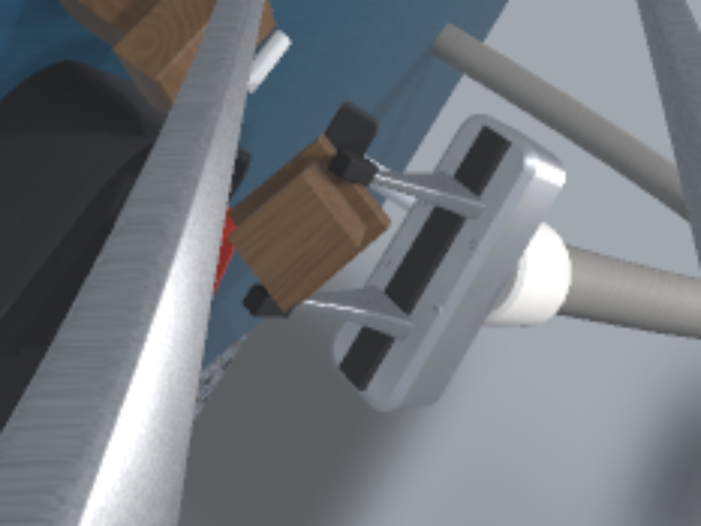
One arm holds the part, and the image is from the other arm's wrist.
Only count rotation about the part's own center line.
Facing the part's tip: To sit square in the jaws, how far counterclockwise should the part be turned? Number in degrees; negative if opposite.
19
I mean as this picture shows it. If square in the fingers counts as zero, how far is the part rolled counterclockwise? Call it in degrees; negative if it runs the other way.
-19
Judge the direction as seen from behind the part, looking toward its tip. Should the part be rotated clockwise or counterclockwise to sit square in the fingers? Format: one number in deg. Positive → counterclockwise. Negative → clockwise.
-19
